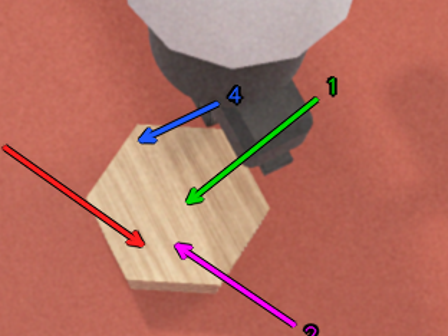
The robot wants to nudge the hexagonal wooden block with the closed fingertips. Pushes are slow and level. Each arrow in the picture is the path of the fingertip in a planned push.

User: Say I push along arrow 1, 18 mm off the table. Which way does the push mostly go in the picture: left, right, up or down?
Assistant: left

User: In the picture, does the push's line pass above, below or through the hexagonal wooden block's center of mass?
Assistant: Through it

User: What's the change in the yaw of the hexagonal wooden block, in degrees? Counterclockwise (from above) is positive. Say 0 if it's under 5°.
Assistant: 0
